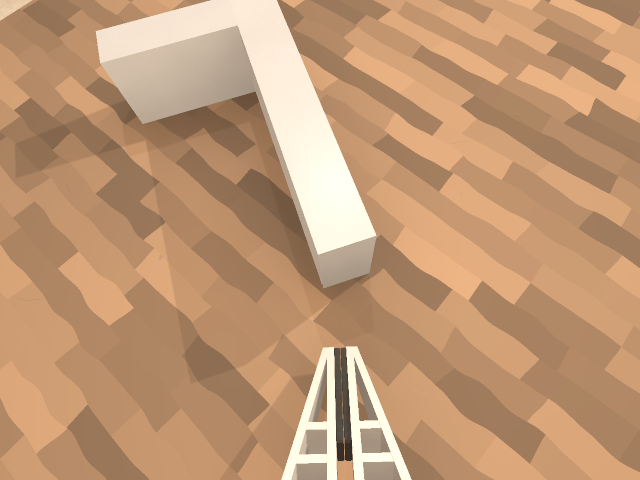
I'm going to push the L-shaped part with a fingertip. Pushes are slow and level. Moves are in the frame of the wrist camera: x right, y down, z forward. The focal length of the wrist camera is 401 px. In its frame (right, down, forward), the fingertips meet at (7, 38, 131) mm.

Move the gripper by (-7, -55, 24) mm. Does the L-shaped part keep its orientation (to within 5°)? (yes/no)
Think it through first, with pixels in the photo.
The push goes from (340, 356) to (318, 196).
In the photo, it goes mostly up.
The center of mass is at (257, 107). Projected to the push's height, it's at (263, 126).
The push's line passes right of the center of mass.
Pushing up, right of the center of mass, turns it counterclockwise.
Answer: no
